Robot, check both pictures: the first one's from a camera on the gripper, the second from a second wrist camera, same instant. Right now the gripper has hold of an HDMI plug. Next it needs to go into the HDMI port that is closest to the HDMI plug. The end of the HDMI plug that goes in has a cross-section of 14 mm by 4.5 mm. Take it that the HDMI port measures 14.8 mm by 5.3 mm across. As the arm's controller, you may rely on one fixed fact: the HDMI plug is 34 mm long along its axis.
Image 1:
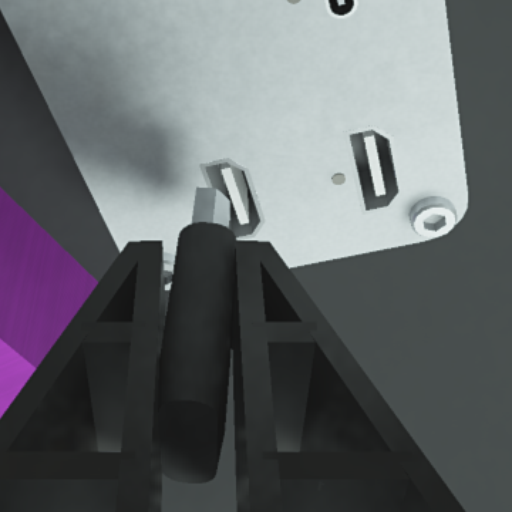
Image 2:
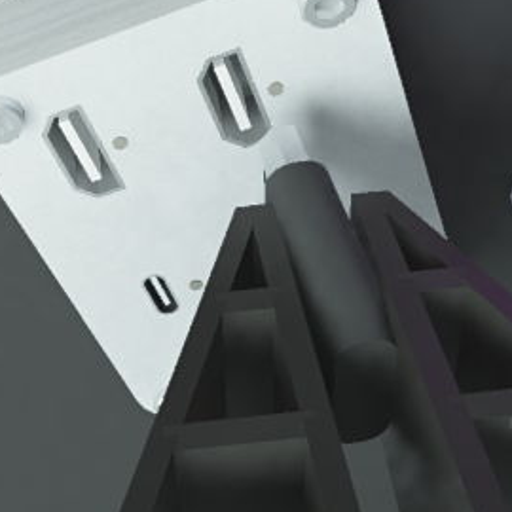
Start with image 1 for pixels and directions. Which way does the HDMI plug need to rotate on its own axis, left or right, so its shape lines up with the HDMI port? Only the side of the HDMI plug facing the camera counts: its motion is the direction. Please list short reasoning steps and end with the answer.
Across its tip, its midline runs from [196, 224] to [229, 226]
Matched to the HDMI port, that would run from [197, 227] to [228, 222]
So it's rolled about 16° right
=> Left
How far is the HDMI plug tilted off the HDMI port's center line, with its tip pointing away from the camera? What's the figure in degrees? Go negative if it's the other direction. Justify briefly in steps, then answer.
If it were straight, the HDMI plug would be seen about 43° from end-on
It's seen about 44° from end-on
Its back end leans 44 - 43 = 1° away from the camera, so its tip points toward the camera
=> -1
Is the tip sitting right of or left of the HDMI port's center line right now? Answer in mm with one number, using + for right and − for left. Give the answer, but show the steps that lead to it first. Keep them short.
Tip at [212, 225], HDMI port at [235, 200]
Gap along the axis ≈ 9.4 mm
Pushed straight in, it lands at [212, 181]
Its miss has a component of 22.6 px left
Scale that way ≈ 6.79 px/mm
Offset = 22.6 / 6.79 = 3.3 mm
=> -3.3
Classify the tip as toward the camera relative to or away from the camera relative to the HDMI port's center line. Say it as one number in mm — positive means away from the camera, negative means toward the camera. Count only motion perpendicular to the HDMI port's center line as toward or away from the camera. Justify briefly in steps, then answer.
Image 1: tip at [212, 225], HDMI port at [235, 200]
Image 2: tip at [274, 170], HDMI port at [234, 102]
Let g be the gap along the axis, d the offset away from image 1's camera, and s the offset to the right in image 1
s ≈ -3.3 mm
In image 1 it looks 3.3 mm out along the axis: 0.66 g + 0.75 d + 0.01 s = 3.3
In image 2 it looks 9.2 mm out along the axis: 0.65 g - 0.75 d - 0.09 s = 9.2
Solving: g = 9.3 mm, d = -3.8 mm
=> -3.8
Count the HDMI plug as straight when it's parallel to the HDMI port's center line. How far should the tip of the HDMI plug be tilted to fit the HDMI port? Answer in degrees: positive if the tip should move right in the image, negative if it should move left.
-5°
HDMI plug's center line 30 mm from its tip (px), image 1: [192, 410]
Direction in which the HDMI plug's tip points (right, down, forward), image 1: [0.09, -0.67, 0.74]
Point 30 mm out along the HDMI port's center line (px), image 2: [276, 280]
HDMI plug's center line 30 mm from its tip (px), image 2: [349, 360]
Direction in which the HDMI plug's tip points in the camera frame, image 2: [-0.14, -0.65, 0.75]
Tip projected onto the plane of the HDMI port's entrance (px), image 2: [261, 120]
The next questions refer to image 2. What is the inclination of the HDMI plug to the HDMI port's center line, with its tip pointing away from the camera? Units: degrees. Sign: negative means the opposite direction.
1
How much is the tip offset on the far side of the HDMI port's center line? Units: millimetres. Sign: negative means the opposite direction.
4.2
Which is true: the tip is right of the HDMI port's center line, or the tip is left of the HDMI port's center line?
Right
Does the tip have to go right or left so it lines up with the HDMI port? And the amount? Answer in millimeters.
Left, 2.8 mm
